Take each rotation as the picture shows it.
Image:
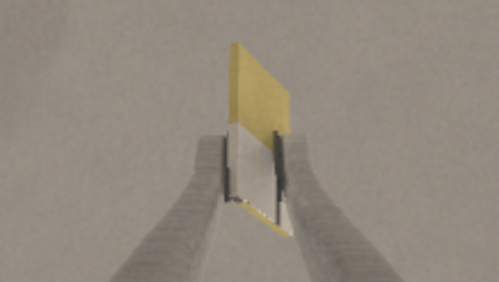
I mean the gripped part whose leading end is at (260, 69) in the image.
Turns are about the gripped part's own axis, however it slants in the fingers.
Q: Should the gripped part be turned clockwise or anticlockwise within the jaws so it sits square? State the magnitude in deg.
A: Clockwise, 27°
